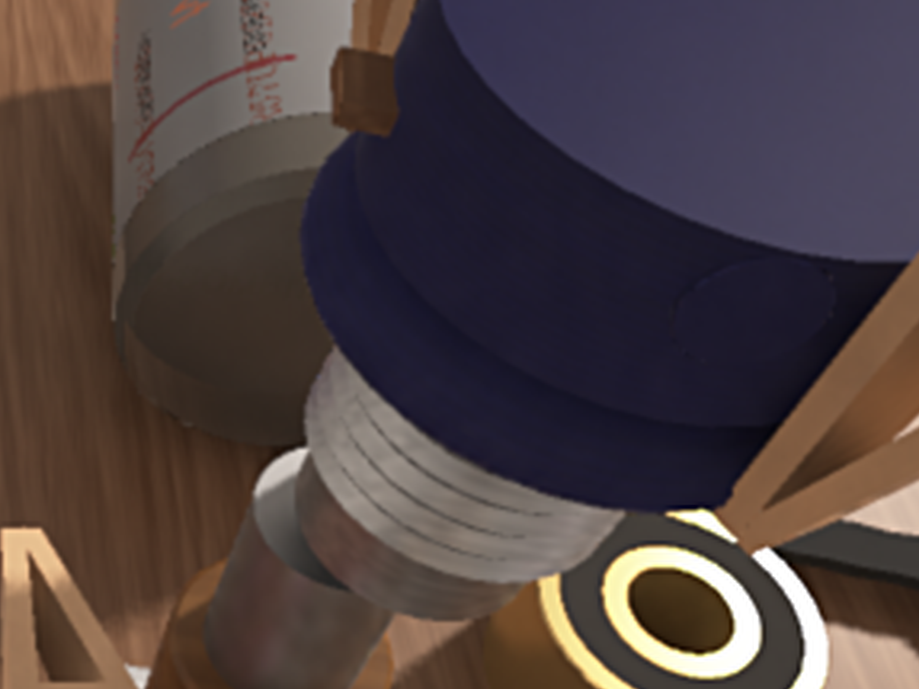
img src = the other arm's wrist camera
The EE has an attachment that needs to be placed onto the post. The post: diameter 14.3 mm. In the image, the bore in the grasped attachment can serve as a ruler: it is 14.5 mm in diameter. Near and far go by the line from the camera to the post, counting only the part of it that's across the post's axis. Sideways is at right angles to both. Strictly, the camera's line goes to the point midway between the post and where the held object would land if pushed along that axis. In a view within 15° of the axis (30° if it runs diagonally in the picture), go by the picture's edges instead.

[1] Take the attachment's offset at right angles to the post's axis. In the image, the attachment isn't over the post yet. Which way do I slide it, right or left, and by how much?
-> Left, 5 mm

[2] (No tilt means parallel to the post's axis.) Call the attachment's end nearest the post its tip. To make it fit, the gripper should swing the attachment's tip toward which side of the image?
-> Right

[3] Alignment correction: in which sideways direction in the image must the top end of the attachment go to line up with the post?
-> Left

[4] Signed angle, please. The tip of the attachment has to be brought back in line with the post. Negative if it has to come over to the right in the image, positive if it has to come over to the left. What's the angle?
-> -3°

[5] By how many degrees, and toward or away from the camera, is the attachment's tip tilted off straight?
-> 2 degrees, toward the camera.
